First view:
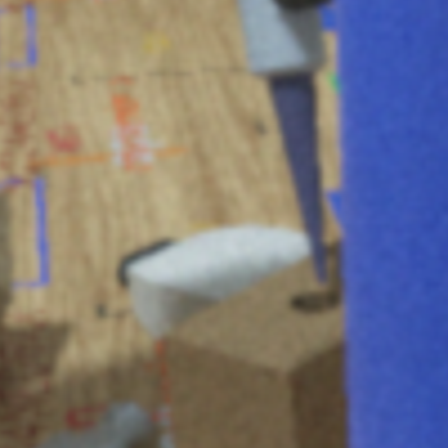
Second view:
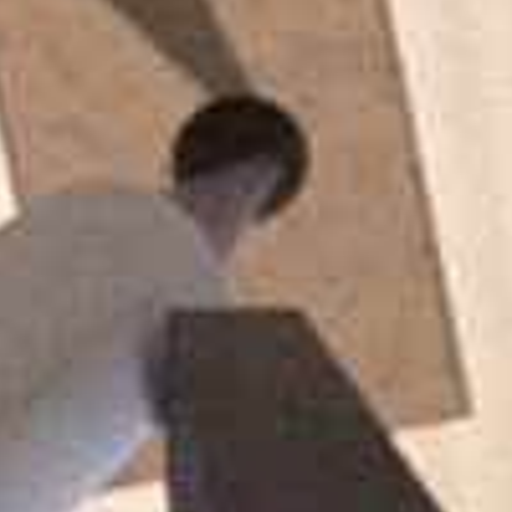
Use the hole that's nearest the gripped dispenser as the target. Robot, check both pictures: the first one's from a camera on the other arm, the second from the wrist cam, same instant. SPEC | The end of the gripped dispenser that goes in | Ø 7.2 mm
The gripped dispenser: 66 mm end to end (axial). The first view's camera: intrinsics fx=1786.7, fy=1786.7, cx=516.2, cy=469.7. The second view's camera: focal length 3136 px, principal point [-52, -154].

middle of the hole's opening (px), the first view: [315, 302]
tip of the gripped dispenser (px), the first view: [323, 283]
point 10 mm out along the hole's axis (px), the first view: [310, 237]
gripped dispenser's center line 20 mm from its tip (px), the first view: [301, 142]
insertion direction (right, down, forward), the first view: [0.01, 0.87, 0.49]
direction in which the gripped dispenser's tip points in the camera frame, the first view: [0.14, 0.98, 0.17]
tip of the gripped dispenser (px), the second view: [266, 167]
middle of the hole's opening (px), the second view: [239, 159]
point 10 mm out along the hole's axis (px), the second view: [255, 226]
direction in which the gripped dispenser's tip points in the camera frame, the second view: [0.33, -0.10, 0.94]
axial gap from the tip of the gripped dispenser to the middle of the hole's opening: 3.1 mm
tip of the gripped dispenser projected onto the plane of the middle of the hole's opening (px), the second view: [261, 148]
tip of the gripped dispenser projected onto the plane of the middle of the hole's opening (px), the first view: [324, 303]

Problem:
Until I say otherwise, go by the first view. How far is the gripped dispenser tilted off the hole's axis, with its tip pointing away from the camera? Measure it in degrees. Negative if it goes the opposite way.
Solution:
-20

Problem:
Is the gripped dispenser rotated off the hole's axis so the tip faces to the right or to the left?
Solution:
right

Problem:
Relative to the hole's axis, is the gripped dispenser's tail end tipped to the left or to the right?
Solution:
left

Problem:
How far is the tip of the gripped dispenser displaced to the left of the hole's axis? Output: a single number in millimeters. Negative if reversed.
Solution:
-1.3

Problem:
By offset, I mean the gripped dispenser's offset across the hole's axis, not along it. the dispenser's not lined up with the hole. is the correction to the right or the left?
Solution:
to the left

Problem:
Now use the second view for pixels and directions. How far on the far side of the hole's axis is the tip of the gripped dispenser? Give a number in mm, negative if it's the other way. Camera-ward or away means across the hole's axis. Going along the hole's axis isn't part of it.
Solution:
-0.4

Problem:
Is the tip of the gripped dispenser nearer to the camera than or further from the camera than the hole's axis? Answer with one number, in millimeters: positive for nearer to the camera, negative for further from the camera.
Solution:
0.4
